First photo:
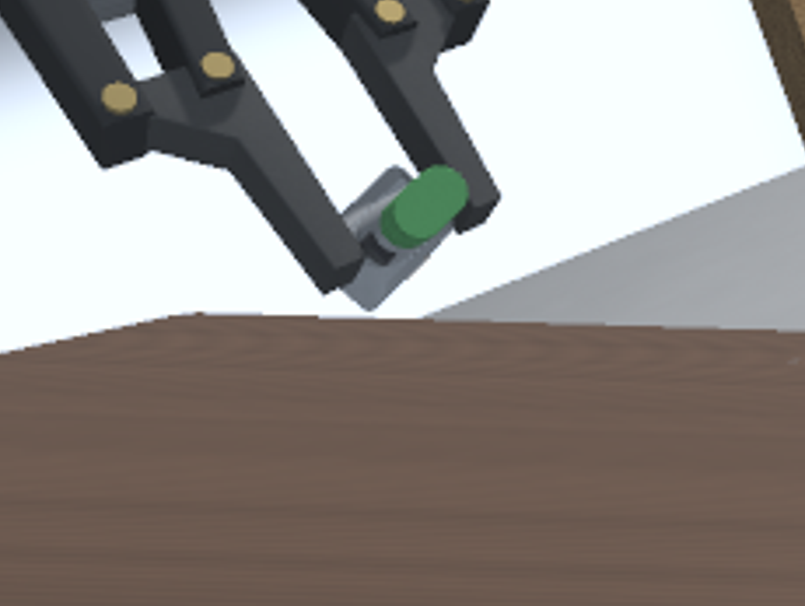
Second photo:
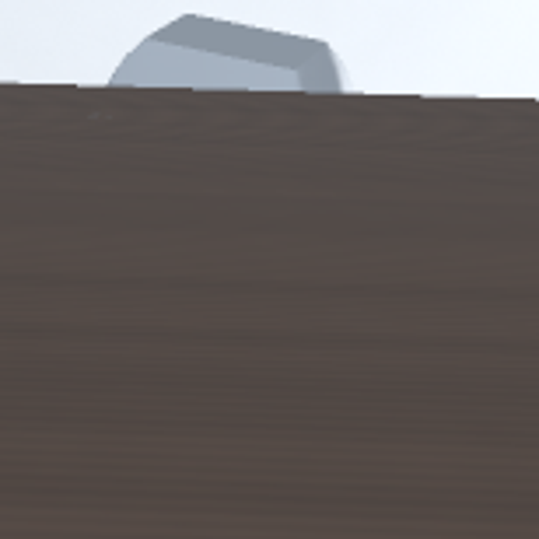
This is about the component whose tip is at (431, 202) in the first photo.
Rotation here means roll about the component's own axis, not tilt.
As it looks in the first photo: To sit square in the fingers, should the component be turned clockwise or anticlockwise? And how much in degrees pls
20° clockwise
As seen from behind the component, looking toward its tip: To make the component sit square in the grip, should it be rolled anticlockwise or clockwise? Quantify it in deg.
20° anticlockwise
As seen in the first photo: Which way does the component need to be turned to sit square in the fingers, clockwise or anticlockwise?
clockwise
